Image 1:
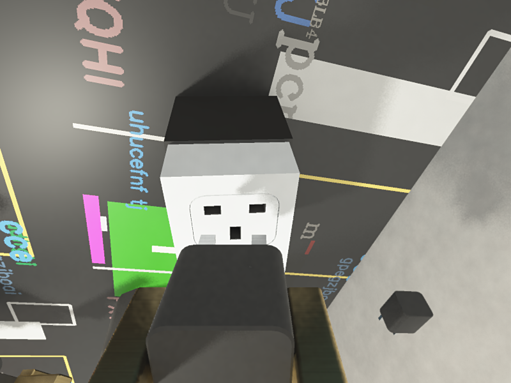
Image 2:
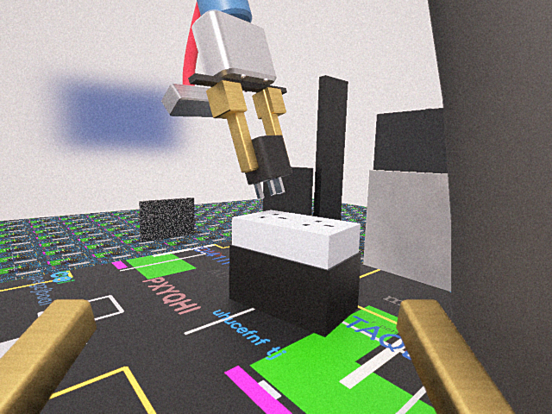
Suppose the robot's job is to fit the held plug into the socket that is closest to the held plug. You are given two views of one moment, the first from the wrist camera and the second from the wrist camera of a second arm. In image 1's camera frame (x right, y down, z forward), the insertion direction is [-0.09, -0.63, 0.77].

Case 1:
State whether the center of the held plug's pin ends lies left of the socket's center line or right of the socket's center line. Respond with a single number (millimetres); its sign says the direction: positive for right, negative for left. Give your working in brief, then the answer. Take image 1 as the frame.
Tip at (234, 256), socket at (235, 223)
Gap along the axis ≈ 22.7 mm
Pushed straight in, it lands at (232, 220)
Its miss has a component of 2.7 px left
Scale that way ≈ 1.97 px/mm
Offset = 2.7 / 1.97 = 1.4 mm
=> -1.4
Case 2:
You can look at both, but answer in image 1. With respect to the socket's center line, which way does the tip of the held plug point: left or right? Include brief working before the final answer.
Tip at (234, 256)
50 mm back along its center line: (223, 353)
If it were straight, that would be at (240, 378)
The difference has a component of 14.6 px left
At about 3.22 px/mm, that's 14.6 / 3.22 = 4.5 mm
Its back end leans asin(4.5 / 50) = 5° that way, so its tip points right
=> Right
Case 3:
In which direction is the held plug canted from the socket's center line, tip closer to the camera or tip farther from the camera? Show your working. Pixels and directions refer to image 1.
If it were straight, the held plug would be seen about 51° from end-on
It's seen about 35° from end-on
Its back end leans 51 - 35 = 16° closer to the camera, so its tip points farther from the camera
=> Farther
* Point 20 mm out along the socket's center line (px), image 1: (237, 254)
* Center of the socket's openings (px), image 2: (276, 217)
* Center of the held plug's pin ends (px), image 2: (274, 194)
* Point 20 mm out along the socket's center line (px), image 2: (277, 197)
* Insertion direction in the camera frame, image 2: [-0.02, 0.99, 0.14]
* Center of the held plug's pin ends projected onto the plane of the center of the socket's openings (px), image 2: (274, 217)
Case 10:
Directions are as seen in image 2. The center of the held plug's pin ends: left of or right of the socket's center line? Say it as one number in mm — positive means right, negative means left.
-2.4
